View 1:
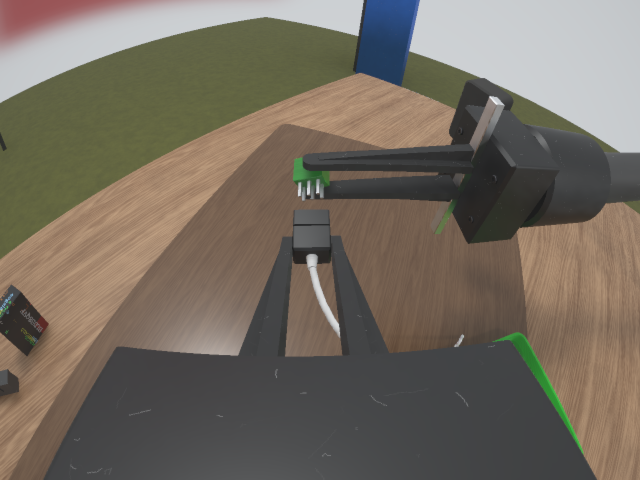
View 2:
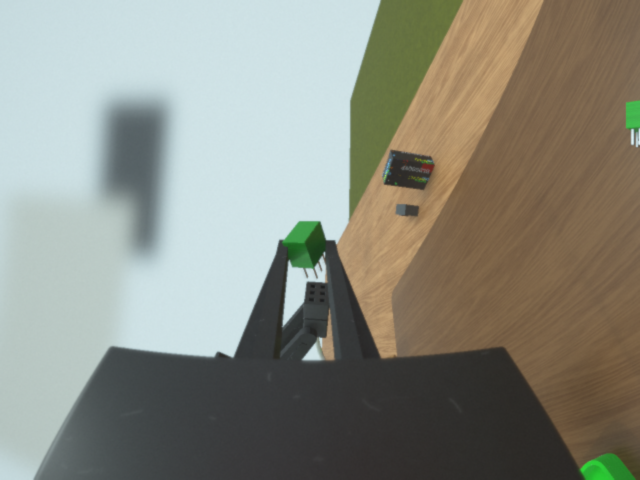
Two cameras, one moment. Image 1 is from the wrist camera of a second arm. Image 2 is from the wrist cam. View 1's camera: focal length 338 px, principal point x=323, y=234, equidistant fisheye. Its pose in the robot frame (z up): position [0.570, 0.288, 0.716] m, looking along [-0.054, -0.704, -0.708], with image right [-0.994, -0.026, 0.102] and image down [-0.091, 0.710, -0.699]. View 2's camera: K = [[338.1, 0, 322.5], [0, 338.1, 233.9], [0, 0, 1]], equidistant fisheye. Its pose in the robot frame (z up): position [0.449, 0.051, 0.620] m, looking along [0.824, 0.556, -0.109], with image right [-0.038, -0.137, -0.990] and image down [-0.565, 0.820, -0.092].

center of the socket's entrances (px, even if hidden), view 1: x=311, y=218
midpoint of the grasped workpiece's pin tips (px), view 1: x=310, y=197
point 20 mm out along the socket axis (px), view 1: x=311, y=190
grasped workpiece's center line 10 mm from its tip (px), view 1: x=311, y=180
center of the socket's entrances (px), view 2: x=317, y=292
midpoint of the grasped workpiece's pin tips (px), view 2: x=315, y=270
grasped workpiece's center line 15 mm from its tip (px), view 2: x=306, y=245
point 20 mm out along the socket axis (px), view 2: x=319, y=259
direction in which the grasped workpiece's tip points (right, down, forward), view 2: [0.26, 0.82, 0.51]
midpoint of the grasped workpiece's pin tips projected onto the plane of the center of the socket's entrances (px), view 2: x=314, y=292
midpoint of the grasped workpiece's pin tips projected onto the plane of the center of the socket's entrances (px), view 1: x=310, y=216

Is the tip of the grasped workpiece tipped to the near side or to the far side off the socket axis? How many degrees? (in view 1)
18° to the far side

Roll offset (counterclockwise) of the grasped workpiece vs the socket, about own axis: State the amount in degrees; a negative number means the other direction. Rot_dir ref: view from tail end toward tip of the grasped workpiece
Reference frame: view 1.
-21

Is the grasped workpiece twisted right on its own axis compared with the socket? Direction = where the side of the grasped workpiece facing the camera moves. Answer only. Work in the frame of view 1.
no

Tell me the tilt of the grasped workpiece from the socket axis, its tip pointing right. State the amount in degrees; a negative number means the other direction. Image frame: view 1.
-2

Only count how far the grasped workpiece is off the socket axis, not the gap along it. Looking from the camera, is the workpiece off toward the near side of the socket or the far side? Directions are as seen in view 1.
Near side

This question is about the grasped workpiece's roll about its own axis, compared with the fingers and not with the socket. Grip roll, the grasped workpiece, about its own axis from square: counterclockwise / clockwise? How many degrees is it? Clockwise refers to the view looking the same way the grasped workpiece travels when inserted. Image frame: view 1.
26° clockwise
